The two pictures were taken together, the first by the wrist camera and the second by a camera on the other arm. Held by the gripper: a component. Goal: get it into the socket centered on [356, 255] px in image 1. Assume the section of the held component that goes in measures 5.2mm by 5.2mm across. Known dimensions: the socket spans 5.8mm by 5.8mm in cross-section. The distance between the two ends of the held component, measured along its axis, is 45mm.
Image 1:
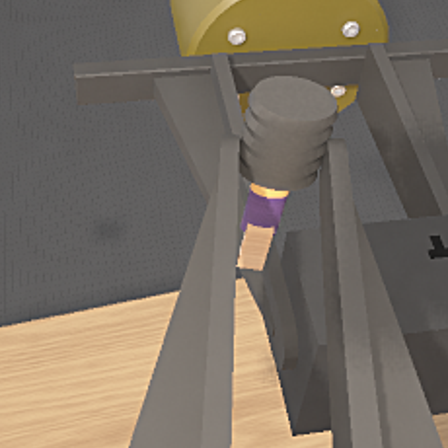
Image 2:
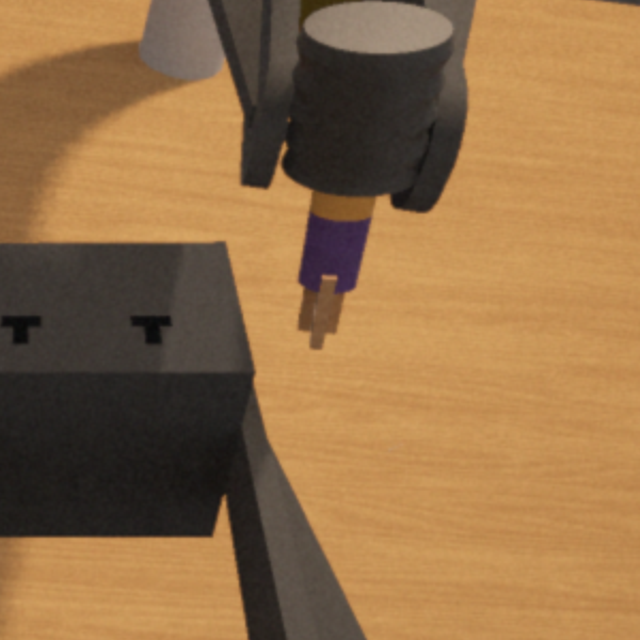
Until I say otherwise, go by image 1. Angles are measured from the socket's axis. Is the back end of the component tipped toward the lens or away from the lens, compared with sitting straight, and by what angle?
Away from the lens, 2°
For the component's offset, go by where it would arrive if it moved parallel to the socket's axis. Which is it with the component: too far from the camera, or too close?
Too close to the camera, 7.4 mm.
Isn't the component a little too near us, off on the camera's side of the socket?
Yes
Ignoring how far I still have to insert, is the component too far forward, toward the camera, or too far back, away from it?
It's too far forward.
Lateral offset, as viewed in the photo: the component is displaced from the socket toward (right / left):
Left
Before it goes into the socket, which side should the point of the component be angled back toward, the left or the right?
It should be angled back toward the right.
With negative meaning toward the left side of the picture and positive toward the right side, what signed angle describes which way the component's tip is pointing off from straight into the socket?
-5°
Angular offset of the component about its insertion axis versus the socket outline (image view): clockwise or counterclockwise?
clockwise
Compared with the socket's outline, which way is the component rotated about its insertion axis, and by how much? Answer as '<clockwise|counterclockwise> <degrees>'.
clockwise 14
